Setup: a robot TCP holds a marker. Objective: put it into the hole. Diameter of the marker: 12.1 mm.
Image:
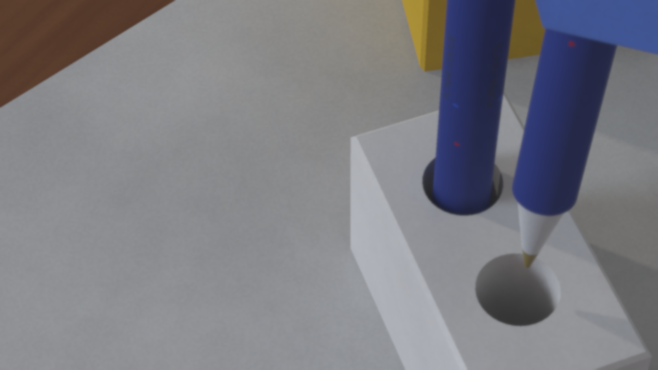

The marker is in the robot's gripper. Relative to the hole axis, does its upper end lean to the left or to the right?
Right
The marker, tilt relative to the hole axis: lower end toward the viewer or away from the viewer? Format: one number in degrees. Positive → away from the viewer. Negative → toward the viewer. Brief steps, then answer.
If it were straight, the marker would be seen about 33° from end-on
It's seen about 40° from end-on
Its upper end leans 40 - 33 = 7° away from the viewer, so its lower end points toward the viewer
Final answer: -7
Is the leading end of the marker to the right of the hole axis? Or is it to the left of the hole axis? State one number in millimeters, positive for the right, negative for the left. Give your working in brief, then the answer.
Lower end at (527, 265), hole at (517, 289)
Gap along the axis ≈ 8.6 mm
Pushed straight in, it lands at (523, 288)
Its miss has a component of 5.3 px to the right
Scale that way ≈ 5.11 px/mm
Offset = 5.3 / 5.11 = 1.0 mm
Final answer: 1.0
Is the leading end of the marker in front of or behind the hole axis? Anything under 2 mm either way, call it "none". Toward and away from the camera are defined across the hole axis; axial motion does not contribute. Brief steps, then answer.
Lower end at (527, 265), hole at (517, 289)
Gap along the axis ≈ 8.6 mm
Pushed straight in, it lands at (523, 288)
Its miss has a component of 1.5 px away from the viewer
Scale that way ≈ 4.31 px/mm
Offset = 1.5 / 4.31 = 0.3 mm
Final answer: none
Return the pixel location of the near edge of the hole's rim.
(511, 325)
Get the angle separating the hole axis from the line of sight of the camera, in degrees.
32°
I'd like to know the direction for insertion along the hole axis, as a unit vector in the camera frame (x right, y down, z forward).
[0.01, 0.57, 0.82]
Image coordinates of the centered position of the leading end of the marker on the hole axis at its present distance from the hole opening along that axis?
(521, 266)
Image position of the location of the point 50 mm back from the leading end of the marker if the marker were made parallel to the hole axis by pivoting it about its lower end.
(554, 106)
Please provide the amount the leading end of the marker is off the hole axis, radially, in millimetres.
1.1 mm
